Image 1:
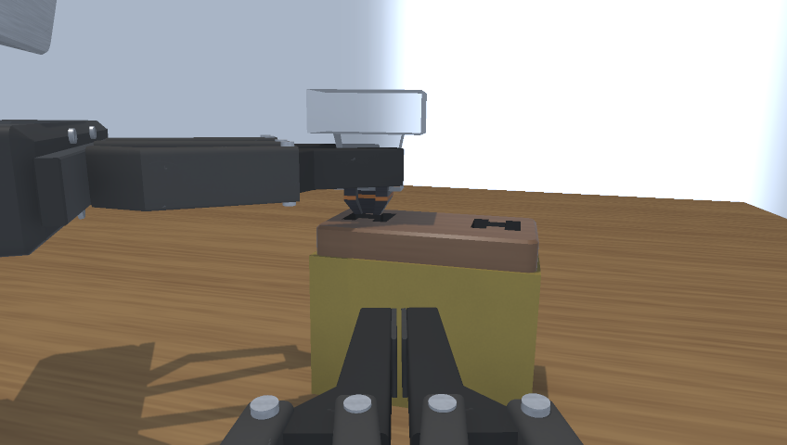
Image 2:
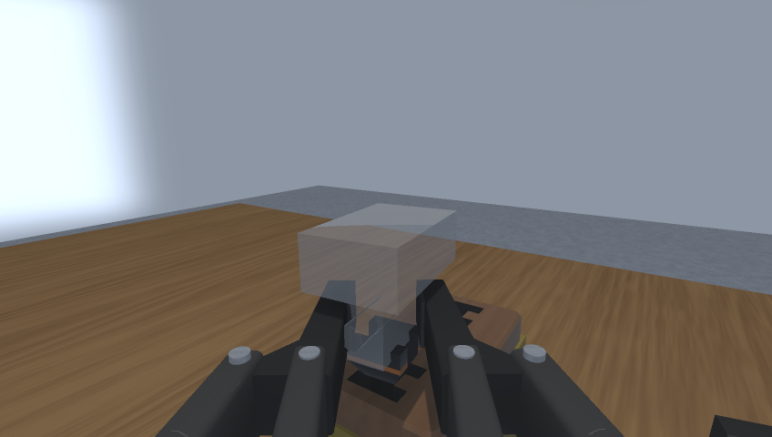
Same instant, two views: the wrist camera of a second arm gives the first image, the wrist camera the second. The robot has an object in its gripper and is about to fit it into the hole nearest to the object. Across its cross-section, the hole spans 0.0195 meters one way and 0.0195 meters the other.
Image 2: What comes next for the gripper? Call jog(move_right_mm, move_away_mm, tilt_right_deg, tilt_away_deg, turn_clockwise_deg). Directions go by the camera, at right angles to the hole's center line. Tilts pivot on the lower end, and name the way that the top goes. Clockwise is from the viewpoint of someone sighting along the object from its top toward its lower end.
jog(0.2, 0.2, 0, 0, 6)
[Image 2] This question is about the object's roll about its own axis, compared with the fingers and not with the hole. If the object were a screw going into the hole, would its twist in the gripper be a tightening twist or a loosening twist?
It would be a tightening twist of 28 degrees.
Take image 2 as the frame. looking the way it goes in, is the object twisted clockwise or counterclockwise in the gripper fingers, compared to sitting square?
clockwise
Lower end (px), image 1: (369, 212)
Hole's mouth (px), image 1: (369, 216)
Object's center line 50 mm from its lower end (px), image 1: (369, 93)
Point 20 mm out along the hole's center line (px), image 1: (370, 170)
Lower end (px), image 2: (387, 369)
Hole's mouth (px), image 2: (387, 374)
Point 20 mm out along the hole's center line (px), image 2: (387, 319)
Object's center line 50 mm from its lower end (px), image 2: (385, 223)
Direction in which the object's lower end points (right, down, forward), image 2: [0.01, 0.97, 0.23]
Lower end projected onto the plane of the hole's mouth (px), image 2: (387, 374)
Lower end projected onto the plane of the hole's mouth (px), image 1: (369, 216)
